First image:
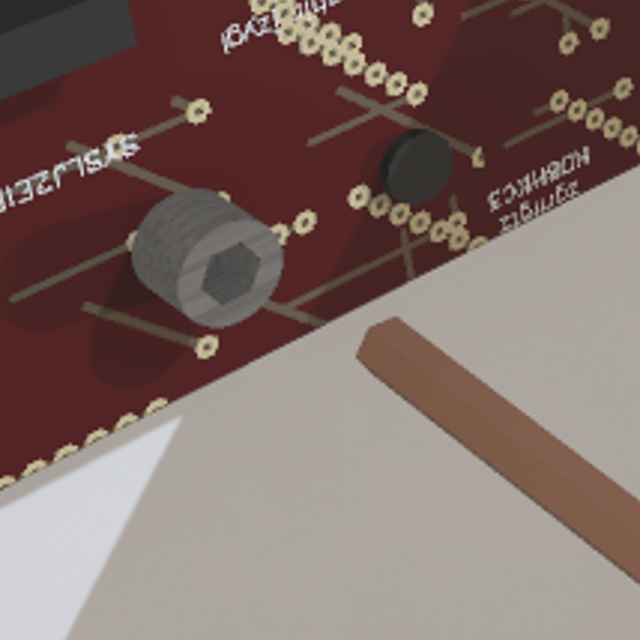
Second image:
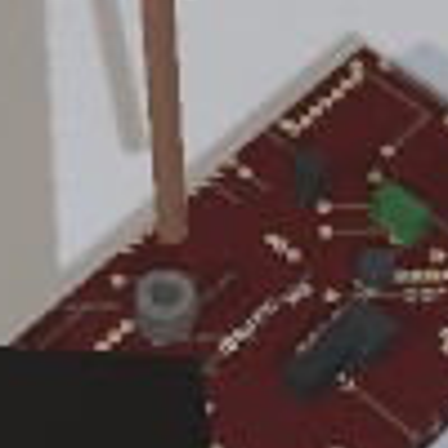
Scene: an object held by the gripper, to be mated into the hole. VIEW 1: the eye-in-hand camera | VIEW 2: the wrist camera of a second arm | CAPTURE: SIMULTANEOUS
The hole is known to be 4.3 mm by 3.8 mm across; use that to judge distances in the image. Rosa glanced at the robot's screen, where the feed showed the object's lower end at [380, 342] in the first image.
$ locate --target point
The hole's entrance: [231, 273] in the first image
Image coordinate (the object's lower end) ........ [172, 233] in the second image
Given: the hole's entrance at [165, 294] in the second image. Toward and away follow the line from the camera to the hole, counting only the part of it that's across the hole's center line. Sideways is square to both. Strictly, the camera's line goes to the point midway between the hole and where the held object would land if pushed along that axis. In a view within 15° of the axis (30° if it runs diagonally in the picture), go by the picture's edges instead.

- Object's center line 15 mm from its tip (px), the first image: [534, 461]
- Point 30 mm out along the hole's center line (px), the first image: [515, 473]
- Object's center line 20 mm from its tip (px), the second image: [165, 124]
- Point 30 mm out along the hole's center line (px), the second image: [166, 149]
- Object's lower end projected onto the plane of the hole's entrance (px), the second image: [171, 306]
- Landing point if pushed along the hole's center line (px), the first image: [238, 244]
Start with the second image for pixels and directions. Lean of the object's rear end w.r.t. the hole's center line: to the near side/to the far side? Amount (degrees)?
Far side, 3°
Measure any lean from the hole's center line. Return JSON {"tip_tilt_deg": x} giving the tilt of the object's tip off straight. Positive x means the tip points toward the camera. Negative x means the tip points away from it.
{"tip_tilt_deg": 3}
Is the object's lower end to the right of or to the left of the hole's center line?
Right
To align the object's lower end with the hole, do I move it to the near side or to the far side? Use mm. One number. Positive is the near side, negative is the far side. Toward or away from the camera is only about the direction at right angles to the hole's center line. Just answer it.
-1.9
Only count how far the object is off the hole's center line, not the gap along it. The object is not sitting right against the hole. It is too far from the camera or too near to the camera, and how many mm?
Too near to the camera, by 1.9 mm.
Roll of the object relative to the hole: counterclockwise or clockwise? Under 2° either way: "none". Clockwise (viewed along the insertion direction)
Clockwise
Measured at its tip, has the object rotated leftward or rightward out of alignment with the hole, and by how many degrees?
Rightward, 3°
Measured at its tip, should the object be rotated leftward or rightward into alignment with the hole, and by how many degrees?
Leftward, 3°
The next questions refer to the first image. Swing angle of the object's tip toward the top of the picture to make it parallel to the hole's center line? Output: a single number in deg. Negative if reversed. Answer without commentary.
-2
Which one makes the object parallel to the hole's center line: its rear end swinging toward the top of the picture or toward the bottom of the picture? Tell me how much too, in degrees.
Up, 2°
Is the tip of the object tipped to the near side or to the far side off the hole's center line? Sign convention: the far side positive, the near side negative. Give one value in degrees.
-3
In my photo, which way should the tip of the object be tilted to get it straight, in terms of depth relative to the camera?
Away from the camera
